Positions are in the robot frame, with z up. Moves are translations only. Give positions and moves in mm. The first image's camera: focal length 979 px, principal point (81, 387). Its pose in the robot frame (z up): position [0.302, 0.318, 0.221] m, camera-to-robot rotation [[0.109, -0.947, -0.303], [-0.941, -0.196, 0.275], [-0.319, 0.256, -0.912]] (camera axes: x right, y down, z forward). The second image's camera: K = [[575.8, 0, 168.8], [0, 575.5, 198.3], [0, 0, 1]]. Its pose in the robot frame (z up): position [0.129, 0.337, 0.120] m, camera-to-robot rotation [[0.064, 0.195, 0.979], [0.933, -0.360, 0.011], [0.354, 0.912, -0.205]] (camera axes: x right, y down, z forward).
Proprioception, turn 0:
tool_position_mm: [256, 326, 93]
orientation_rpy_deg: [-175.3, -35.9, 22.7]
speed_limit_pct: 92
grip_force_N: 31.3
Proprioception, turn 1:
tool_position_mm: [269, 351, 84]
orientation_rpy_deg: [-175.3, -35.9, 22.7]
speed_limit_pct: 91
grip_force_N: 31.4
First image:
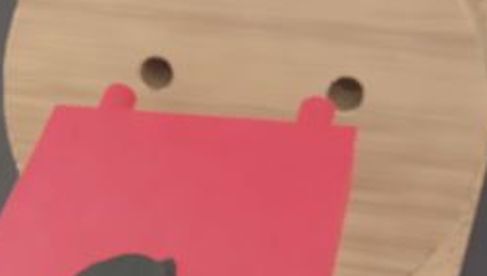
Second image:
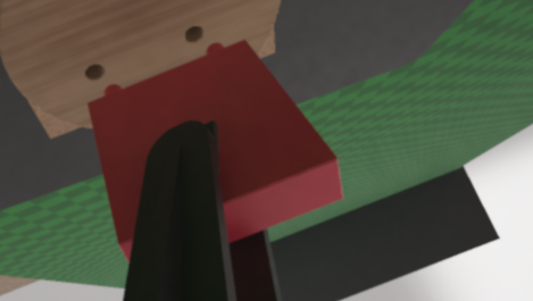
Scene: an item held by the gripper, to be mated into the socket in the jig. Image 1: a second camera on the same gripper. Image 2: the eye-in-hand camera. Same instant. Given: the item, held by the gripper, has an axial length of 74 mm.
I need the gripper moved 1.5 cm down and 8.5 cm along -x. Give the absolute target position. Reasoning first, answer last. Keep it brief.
Now at [269, 351, 84]
Move by [-85, 0, -15]
x: 269 - 85 = 184
y: 351 + 0 = 351
z: 84 - 15 = 69
Final answer: [184, 351, 69]
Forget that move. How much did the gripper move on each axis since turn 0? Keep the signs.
[13, 25, -9]
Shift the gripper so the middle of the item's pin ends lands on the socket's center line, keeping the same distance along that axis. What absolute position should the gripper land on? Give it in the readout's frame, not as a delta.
[269, 348, 84]
